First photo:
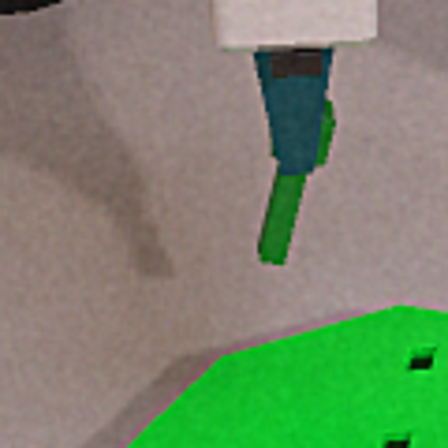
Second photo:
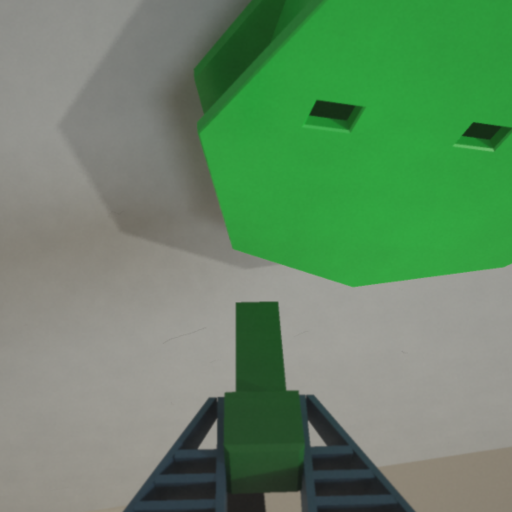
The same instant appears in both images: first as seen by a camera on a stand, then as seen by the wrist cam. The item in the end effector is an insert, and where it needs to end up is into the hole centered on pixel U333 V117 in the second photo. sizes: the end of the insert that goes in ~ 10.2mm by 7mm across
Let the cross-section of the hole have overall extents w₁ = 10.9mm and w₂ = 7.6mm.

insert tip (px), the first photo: [270, 256]
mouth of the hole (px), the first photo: [419, 357]
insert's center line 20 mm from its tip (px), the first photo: [287, 190]
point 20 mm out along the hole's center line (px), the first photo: [405, 296]
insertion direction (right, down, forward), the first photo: [0.13, 0.86, 0.50]
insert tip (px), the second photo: [256, 312]
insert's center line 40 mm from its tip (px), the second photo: [263, 447]
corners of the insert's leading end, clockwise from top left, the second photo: [235, 301], [278, 300], [277, 322], [236, 323]
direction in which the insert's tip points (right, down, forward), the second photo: [-0.02, -0.60, 0.80]
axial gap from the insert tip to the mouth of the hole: 30.2 mm
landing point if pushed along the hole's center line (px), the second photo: [246, 209]
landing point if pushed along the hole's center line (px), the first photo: [294, 347]

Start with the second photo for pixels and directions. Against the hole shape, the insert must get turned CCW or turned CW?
CW

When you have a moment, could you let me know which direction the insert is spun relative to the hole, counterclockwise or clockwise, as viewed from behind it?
Counterclockwise

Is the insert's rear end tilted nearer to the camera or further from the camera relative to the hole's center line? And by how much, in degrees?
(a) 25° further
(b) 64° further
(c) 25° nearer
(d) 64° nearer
c

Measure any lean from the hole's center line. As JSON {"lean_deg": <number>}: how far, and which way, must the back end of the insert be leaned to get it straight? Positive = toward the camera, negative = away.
{"lean_deg": -25}

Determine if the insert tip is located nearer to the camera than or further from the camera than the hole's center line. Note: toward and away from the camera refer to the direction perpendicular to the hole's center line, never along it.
further

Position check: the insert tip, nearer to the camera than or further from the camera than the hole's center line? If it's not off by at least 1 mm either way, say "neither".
further

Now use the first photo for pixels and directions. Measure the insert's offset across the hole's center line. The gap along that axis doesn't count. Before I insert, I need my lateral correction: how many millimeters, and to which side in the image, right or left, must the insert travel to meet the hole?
32.2 mm, right

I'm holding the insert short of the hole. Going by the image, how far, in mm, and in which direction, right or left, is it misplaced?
32.2 mm, left
